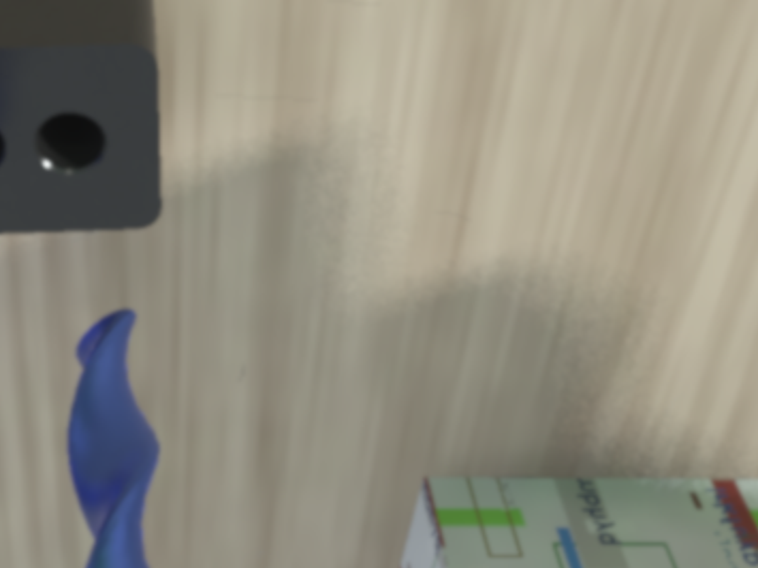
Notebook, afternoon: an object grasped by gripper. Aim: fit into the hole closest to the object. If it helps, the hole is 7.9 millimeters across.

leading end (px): (105, 335)
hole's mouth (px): (70, 143)
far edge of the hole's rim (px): (70, 171)
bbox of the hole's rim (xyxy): [36, 114, 104, 171]
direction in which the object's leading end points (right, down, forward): [-0.09, -0.64, 0.76]
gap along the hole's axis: 39.5 mm
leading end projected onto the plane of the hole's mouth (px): (105, 105)
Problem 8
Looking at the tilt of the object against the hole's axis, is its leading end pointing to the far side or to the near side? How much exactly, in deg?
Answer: 0.4° to the far side
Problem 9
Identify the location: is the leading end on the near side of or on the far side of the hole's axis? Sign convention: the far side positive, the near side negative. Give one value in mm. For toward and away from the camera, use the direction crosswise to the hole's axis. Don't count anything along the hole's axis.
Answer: -5.3
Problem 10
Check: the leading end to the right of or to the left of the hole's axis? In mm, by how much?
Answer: 4.0 mm right
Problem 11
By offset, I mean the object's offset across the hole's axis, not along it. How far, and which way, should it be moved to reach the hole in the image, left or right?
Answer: 4.0 mm left
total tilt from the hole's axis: 2.8°
